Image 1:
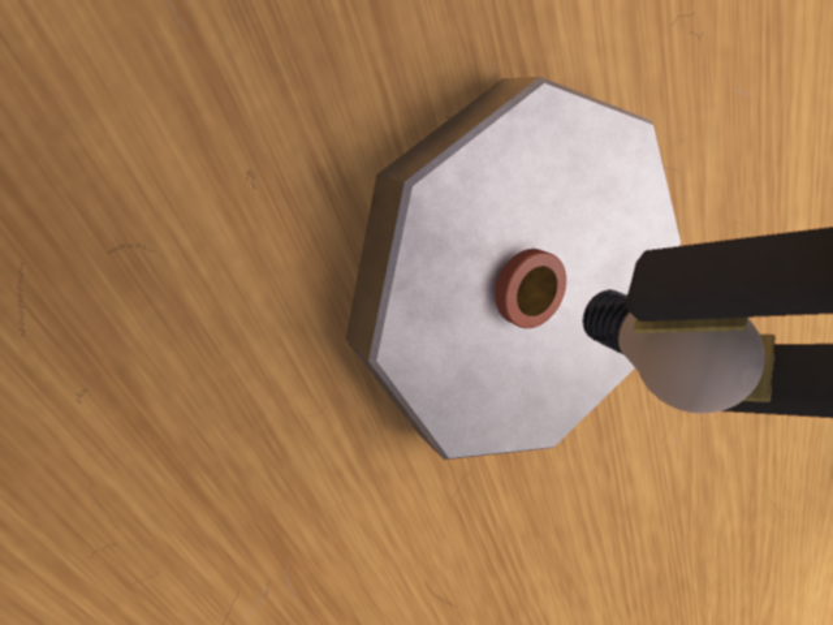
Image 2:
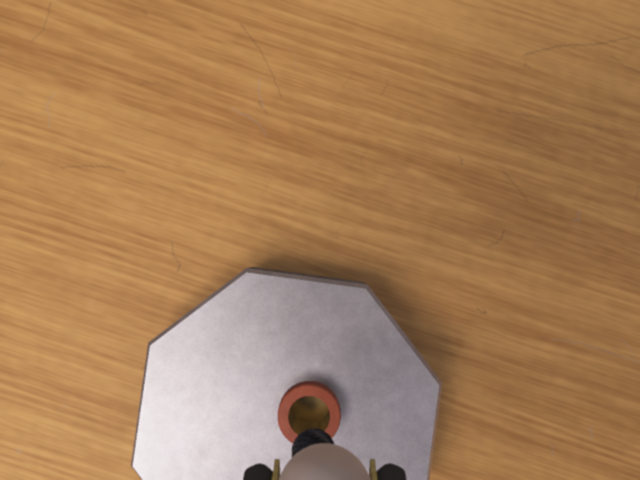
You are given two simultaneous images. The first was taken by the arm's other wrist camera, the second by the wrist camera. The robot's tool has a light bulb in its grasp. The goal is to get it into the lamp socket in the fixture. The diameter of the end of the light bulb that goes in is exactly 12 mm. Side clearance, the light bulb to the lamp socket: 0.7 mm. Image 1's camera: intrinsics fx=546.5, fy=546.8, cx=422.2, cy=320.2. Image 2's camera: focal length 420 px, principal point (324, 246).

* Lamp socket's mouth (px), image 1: (537, 291)
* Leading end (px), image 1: (602, 314)
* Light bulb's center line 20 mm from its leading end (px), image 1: (674, 345)
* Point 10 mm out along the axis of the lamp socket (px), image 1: (565, 303)
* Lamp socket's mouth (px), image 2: (309, 416)
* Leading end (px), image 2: (312, 450)
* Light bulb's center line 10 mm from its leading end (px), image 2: (316, 466)
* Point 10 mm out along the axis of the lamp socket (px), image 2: (307, 430)
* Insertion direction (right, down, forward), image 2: [0.00, 0.02, 1.00]
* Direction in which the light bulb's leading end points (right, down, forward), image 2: [-0.13, 0.08, 0.99]
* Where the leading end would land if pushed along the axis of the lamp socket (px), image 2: (314, 417)
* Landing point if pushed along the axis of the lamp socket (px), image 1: (534, 286)
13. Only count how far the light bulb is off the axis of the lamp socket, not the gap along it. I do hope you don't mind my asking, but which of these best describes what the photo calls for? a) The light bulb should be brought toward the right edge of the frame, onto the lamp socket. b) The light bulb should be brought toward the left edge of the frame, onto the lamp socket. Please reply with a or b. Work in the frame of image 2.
b
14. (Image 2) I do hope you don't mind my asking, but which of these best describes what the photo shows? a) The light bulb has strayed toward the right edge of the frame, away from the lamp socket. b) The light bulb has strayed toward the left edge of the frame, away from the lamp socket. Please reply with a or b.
a
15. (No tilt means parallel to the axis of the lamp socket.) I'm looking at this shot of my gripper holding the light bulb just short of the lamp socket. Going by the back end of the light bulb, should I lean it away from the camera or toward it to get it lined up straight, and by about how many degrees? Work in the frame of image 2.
Away from the camera, 4°
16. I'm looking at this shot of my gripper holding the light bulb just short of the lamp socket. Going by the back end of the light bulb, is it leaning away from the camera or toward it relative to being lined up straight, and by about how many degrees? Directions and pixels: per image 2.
Toward the camera, 4°
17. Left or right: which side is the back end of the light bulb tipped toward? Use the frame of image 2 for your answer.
Right
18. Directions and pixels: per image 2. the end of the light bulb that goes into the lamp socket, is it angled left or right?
left
